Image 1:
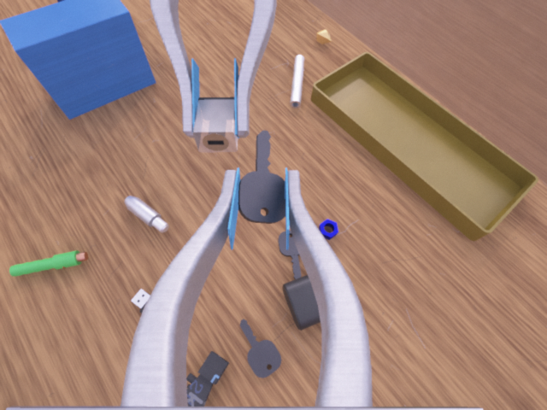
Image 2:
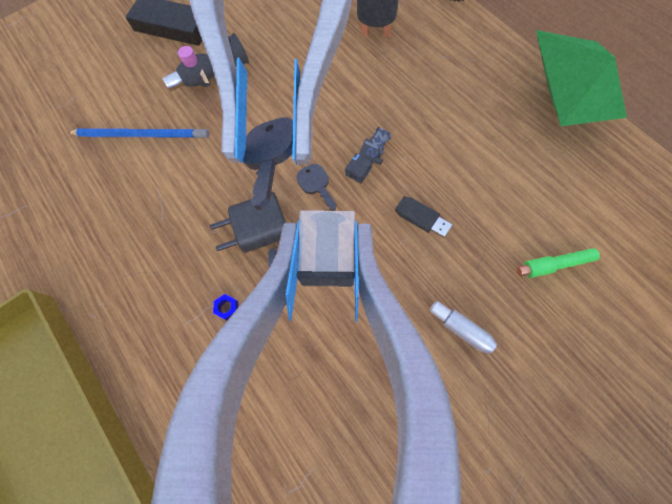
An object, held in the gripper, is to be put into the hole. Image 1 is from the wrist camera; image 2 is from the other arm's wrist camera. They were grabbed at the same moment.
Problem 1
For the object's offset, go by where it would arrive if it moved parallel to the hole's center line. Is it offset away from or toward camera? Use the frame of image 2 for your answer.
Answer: Toward

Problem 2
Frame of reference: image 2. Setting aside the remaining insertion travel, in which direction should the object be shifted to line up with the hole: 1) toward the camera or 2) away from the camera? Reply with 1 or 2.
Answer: 2

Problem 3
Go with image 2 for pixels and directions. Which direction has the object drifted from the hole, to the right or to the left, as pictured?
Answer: It has drifted to the left.

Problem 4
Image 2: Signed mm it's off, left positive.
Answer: 27 mm

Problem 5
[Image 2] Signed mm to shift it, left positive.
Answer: -27 mm

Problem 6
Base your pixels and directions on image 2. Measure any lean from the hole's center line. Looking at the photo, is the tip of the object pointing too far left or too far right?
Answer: It's pointing too far left.

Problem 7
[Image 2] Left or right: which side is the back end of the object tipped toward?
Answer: Right

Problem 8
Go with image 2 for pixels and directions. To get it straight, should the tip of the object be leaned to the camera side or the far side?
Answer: Lean it 15.2° to the far side.

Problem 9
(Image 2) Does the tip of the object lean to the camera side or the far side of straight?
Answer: It leans to the camera side, by 15.2°.
